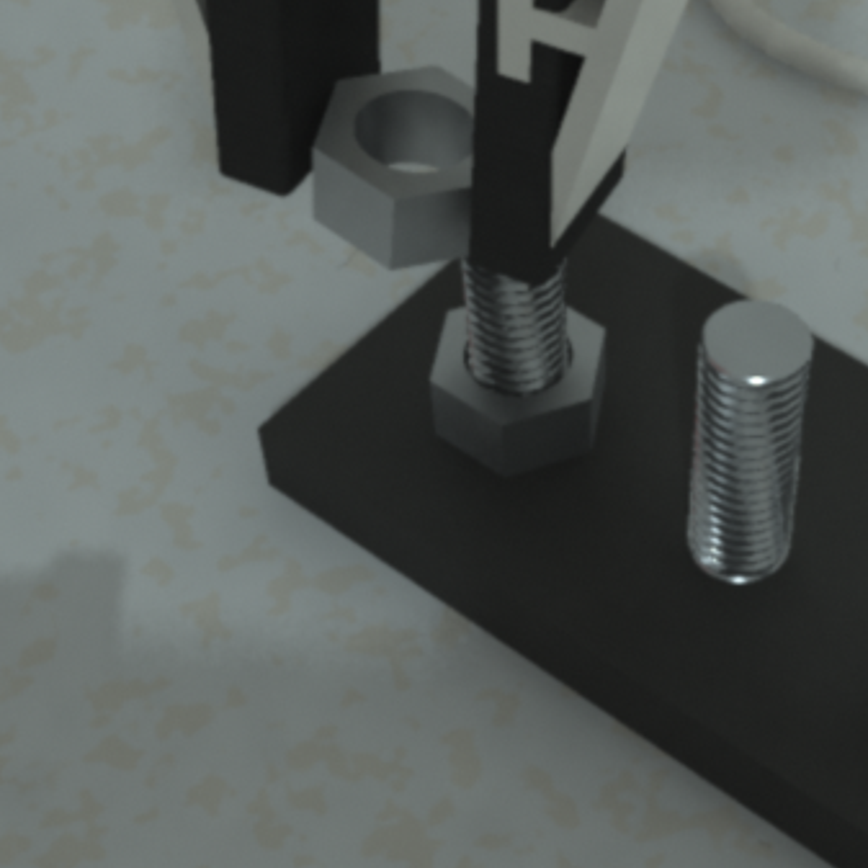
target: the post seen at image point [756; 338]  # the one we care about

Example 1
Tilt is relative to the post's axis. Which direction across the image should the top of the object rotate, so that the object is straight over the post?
Left
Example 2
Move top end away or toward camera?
toward
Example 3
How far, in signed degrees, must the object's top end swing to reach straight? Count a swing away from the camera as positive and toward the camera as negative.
-3°
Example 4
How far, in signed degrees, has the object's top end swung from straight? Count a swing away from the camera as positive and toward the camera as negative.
+3°
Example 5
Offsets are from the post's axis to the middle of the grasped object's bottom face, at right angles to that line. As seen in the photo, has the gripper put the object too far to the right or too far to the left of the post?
It has put it too far to the left.
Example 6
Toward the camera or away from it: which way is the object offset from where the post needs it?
Away
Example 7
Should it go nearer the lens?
Yes
